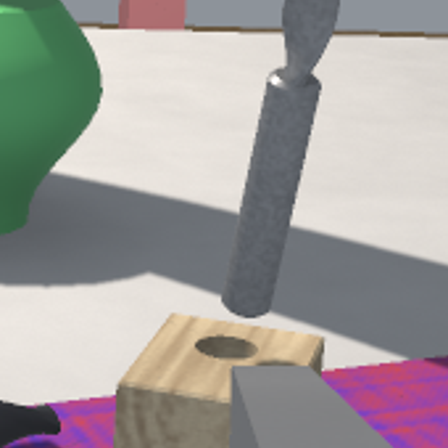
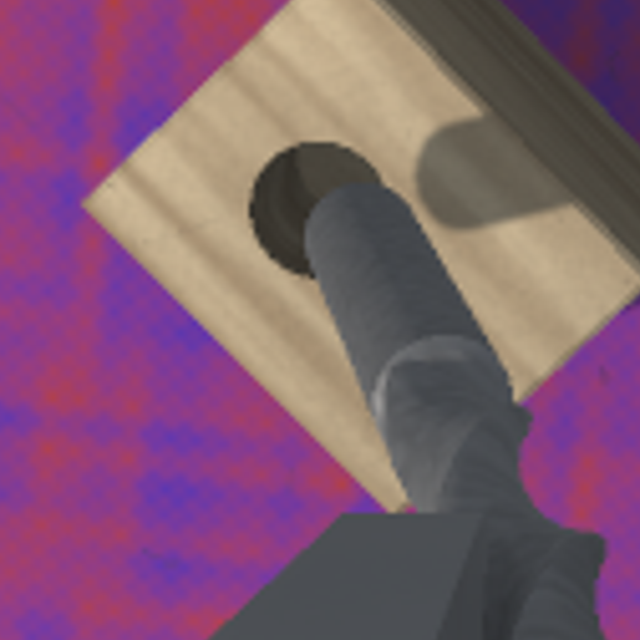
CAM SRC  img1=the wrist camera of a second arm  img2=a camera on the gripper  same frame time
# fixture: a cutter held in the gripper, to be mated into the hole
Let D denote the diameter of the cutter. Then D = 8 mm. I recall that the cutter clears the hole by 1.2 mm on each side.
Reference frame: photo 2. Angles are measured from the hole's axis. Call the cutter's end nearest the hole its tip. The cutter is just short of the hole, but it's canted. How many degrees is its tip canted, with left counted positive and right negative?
+14°
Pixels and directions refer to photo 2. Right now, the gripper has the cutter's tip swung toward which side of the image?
Left
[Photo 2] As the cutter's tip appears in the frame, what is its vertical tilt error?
Tip tilted up
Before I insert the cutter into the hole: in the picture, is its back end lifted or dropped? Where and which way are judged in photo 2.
Dropped
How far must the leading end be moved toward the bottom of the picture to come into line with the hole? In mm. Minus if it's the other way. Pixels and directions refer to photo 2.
0.0
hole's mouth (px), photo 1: (226, 347)
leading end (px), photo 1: (244, 306)
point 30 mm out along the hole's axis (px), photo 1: (240, 169)
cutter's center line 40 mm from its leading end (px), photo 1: (295, 80)
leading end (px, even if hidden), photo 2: (360, 234)
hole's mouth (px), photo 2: (320, 210)
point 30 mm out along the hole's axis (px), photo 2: (250, 306)
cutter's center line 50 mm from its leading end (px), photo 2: (471, 459)
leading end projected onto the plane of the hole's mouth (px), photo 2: (375, 210)
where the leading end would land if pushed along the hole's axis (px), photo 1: (240, 356)
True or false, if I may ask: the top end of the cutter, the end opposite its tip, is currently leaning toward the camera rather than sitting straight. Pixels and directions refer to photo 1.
True
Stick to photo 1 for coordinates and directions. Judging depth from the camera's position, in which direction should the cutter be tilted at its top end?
Away from the camera's position
